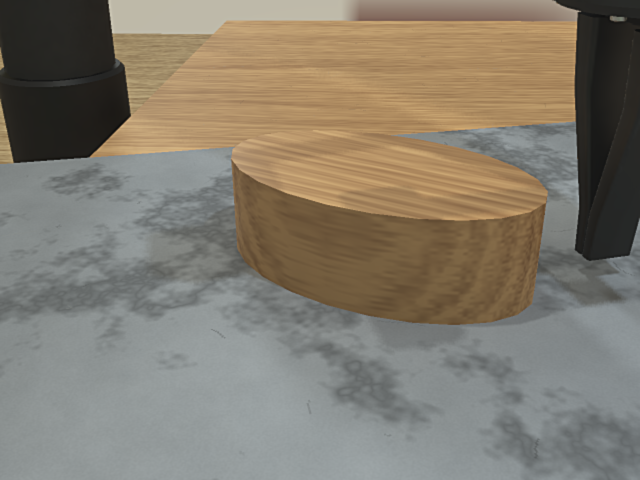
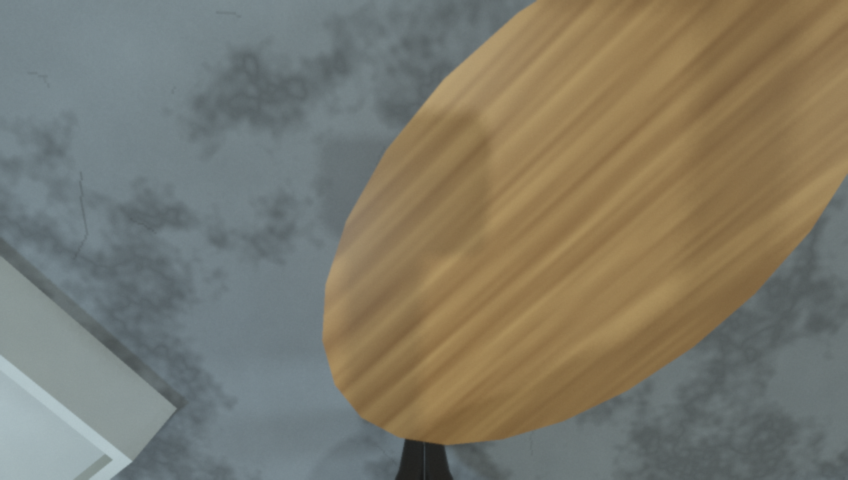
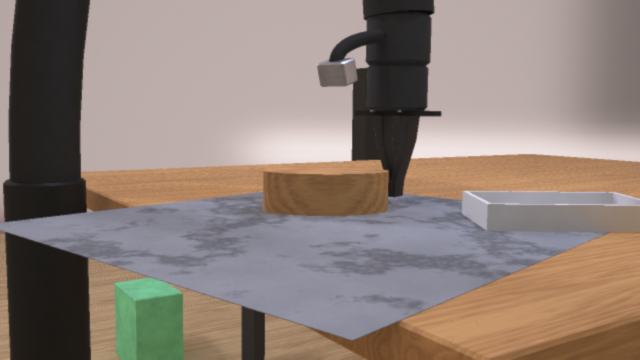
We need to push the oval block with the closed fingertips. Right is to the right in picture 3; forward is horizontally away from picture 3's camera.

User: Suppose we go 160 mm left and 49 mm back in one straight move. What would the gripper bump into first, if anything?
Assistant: The oval block
